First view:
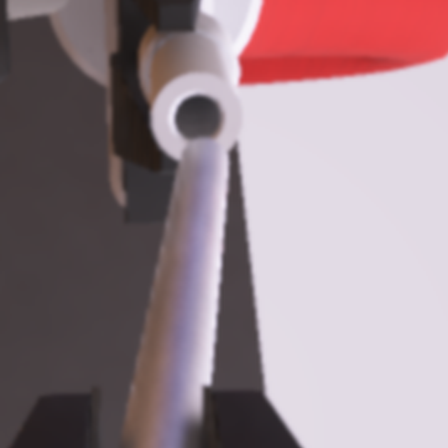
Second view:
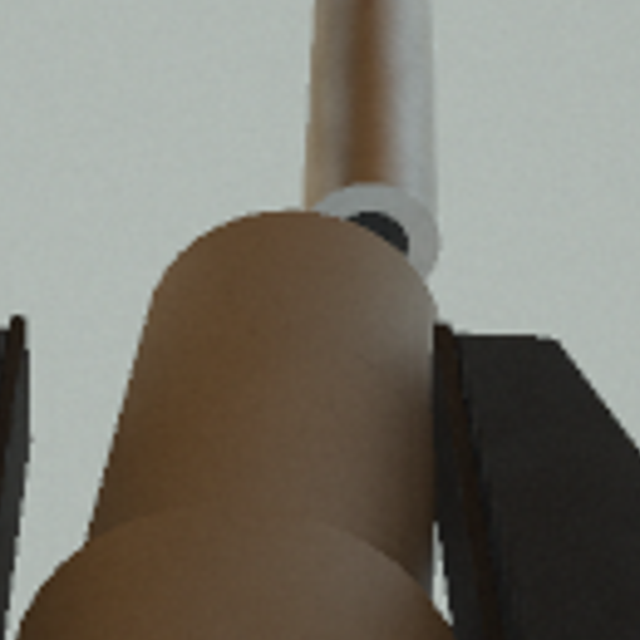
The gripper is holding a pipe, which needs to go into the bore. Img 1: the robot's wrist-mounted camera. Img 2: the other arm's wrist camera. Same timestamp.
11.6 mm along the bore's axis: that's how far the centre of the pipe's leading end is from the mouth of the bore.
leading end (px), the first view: [204, 162]
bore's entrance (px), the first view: [197, 118]
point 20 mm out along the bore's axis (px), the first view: [204, 160]
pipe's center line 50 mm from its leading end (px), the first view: [185, 288]
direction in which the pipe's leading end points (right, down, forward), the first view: [0.09, -0.46, 0.88]
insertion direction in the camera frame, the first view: [-0.01, -0.50, 0.86]
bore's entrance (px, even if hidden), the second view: [293, 346]
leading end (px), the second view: [369, 244]
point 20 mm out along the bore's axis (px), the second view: [321, 166]
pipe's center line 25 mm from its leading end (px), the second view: [373, 18]
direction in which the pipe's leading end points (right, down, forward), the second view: [-0.06, 0.58, -0.81]
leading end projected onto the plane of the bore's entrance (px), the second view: [357, 356]
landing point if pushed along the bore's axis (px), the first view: [199, 138]
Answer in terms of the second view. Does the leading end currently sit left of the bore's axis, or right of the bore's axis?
right
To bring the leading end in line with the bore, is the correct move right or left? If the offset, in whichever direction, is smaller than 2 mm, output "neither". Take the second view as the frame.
left
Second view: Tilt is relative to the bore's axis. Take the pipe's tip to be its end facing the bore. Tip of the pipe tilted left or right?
Right
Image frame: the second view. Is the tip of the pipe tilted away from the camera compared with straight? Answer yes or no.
yes
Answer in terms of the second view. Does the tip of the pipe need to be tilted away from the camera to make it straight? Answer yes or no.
no
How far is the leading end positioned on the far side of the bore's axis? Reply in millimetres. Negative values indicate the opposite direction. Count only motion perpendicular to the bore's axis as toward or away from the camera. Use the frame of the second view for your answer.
0
